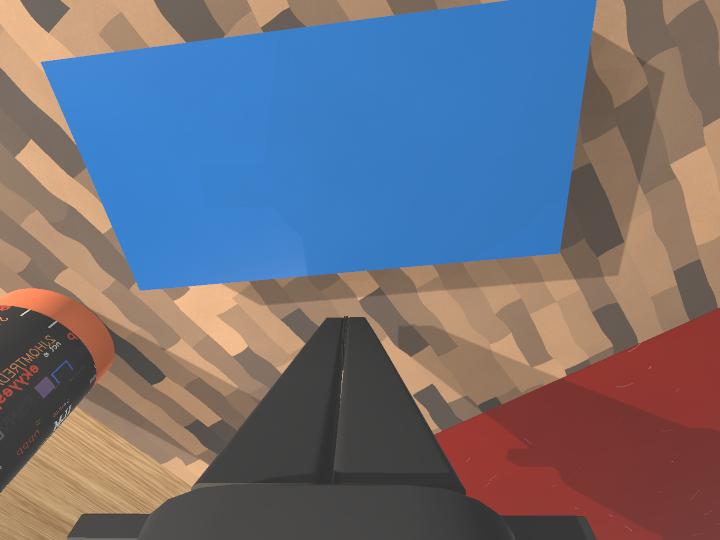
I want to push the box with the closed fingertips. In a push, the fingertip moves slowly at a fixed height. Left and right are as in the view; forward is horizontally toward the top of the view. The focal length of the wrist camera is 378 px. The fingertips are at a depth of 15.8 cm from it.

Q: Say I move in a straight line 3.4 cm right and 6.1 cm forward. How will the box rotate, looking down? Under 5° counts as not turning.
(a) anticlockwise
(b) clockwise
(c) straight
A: a

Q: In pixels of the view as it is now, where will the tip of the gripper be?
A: (442, 184)

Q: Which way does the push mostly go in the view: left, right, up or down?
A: up

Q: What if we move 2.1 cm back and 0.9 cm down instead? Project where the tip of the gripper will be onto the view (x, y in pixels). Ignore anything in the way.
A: (348, 354)

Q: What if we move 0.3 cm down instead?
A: (346, 323)

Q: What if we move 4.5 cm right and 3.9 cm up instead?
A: (478, 402)

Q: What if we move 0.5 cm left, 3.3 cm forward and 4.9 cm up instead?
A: (317, 335)
